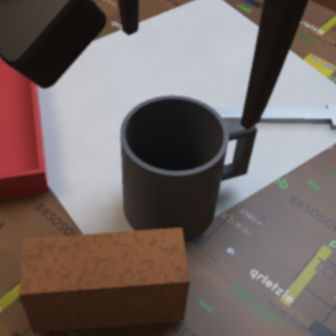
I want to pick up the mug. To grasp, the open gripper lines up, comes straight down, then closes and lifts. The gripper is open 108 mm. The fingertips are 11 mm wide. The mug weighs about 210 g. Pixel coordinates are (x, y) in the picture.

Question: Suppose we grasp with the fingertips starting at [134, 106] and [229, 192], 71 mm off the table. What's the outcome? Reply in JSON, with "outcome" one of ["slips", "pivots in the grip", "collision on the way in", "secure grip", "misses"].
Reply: {"outcome": "secure grip"}
